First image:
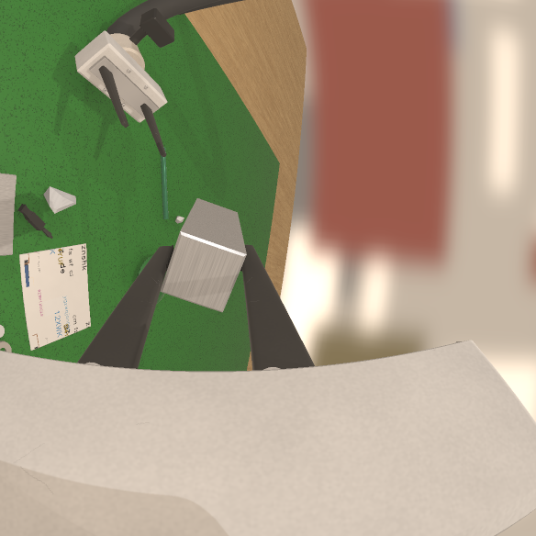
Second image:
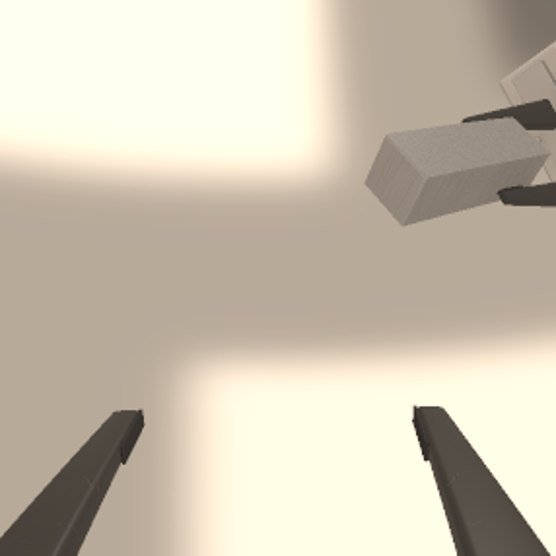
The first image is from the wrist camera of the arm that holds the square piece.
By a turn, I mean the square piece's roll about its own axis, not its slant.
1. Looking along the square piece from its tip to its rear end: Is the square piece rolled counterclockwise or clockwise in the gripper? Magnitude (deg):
counterclockwise, 21 degrees
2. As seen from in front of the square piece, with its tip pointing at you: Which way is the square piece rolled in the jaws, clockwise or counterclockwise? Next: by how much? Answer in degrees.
counterclockwise, 21 degrees
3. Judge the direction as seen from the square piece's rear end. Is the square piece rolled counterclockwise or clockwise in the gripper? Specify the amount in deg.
clockwise, 21 degrees
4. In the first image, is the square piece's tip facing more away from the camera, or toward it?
away
